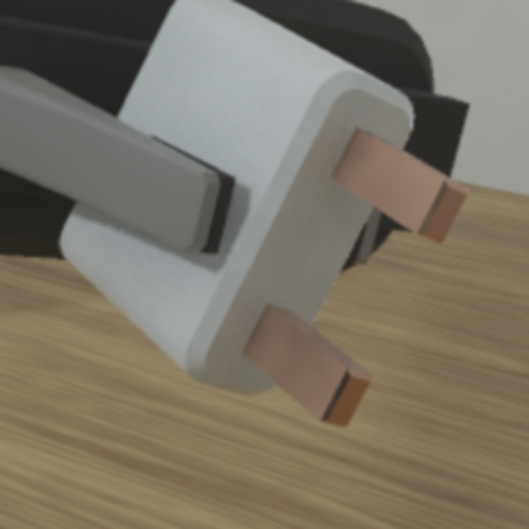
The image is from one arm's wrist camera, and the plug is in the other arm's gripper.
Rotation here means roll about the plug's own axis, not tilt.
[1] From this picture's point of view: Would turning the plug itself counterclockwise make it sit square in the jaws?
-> yes

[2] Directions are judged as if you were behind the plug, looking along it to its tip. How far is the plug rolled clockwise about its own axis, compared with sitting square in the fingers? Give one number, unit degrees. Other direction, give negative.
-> -12
